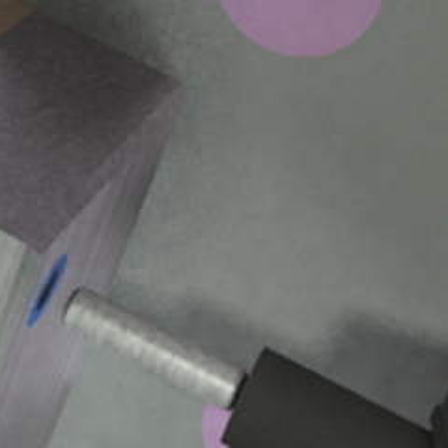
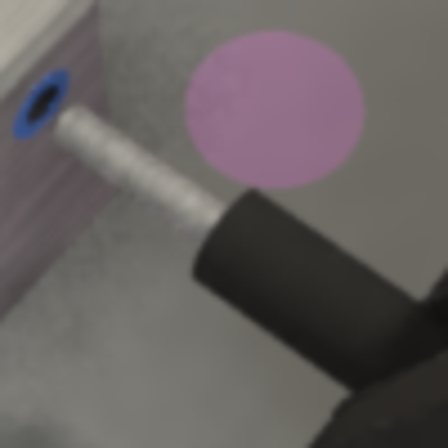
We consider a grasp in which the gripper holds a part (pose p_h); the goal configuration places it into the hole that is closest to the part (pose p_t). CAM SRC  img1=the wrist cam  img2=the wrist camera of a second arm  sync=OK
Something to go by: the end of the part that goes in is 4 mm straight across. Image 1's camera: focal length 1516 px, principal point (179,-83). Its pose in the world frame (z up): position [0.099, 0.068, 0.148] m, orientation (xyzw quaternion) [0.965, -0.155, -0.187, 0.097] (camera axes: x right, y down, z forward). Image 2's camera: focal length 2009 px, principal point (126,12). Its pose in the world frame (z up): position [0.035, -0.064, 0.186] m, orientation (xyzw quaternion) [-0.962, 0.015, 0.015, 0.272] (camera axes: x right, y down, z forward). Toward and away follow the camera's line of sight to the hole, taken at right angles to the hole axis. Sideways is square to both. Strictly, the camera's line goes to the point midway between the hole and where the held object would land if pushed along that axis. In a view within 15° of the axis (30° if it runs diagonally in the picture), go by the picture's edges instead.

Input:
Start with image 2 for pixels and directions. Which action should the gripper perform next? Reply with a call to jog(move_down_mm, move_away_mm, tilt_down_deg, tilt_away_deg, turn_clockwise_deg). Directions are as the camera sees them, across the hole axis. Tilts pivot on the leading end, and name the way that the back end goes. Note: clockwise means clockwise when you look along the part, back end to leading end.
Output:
jog(-0.1, 0.1, 1, 0, 0)
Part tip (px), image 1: (68,303)
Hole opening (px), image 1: (47,290)
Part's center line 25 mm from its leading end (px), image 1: (313,430)
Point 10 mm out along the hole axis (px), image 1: (141,341)
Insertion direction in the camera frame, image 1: [-0.89, -0.41, 0.21]
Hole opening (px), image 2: (41,104)
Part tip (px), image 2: (61,119)
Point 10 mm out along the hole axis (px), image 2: (129,167)
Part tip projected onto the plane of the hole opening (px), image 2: (41,105)
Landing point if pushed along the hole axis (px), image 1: (46,291)
